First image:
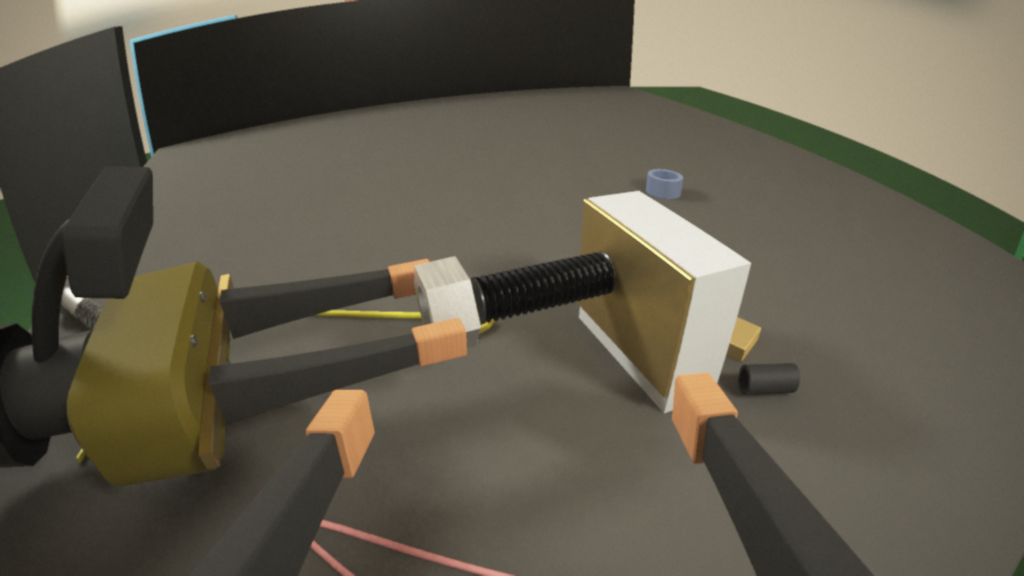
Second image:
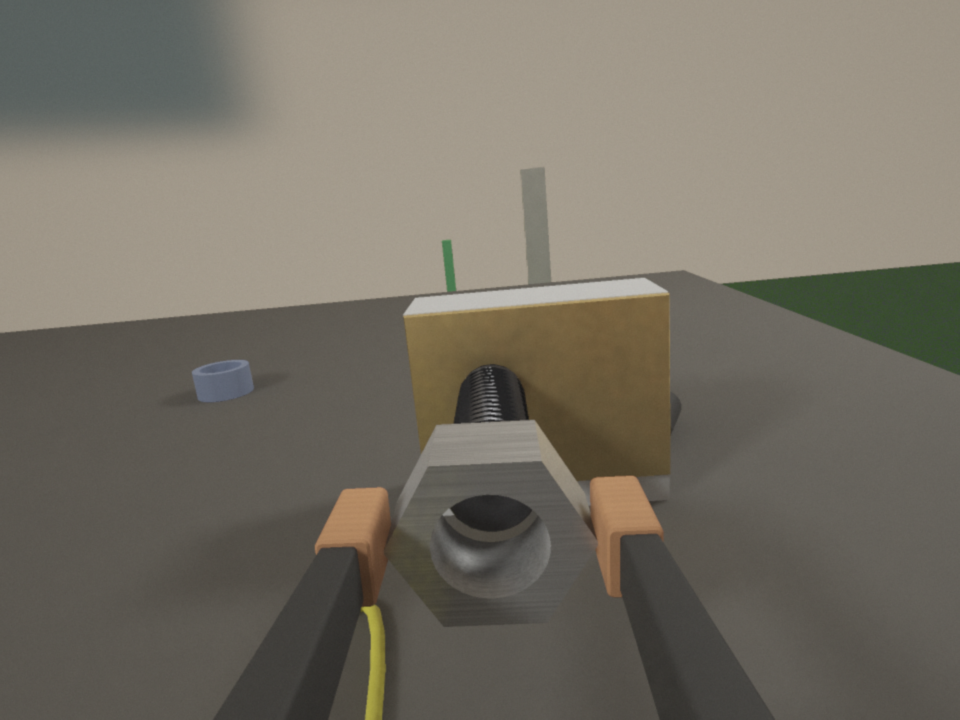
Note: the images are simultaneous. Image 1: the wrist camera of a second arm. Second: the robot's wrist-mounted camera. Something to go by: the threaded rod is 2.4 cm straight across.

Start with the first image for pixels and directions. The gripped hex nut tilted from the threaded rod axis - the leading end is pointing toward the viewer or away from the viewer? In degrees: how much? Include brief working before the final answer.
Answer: If it were straight, the gripped hex nut would be seen about 77° from end-on
It's seen about 78° from end-on
Its tail end leans 78 - 77 = 1° away from the viewer, so its leading end points toward the viewer
Answer: toward, 1°
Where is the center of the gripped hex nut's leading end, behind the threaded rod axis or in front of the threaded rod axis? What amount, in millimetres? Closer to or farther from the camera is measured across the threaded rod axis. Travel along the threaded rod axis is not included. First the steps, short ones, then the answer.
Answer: The first image: leading end at (465, 301), threaded rod at (475, 301)
The second image: leading end at (490, 496), threaded rod at (491, 491)
Let g be the gap along the axis, d the offset away from the first image's camera, and s the offset downward in the first image
s ≈ -1.0 mm
In the first image it looks 4.4 mm out along the axis: 0.97 g + 0.25 d = 4.4
In the second image it looks -0.3 mm across the axis (right is positive): -0.77 d + 0.64 s = -0.3
Solving: g = 4.6 mm, d = -0.4 mm
Answer: in front, 0.4 mm
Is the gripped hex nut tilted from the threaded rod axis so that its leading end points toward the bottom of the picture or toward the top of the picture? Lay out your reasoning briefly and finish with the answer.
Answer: Leading end at (465, 301)
20 mm back along its center line: (425, 311)
If it were straight, that would be at (425, 310)
The difference has a component of 1.3 px toward the bottom of the picture
At about 2.13 px/mm, that's 1.3 / 2.13 = 0.6 mm
Its tail end leans asin(0.6 / 20) = 2° that way, so its leading end points toward the top of the picture
Answer: up
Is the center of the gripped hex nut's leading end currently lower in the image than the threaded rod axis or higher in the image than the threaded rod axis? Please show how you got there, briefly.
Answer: Leading end at (465, 301), threaded rod at (475, 301)
Gap along the axis ≈ 4.6 mm
Pushed straight on, it lands at (474, 299)
Its miss has a component of 2.0 px toward the top of the picture
Scale that way ≈ 2.07 px/mm
Offset = 2.0 / 2.07 = 1.0 mm
Answer: higher
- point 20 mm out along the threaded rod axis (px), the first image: (435, 310)
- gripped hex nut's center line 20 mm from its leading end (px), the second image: (490, 546)
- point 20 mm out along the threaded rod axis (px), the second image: (491, 536)
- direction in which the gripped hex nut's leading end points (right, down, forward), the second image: [0.02, -0.31, 0.95]
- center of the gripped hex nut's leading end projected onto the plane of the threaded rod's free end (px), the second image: (490, 487)
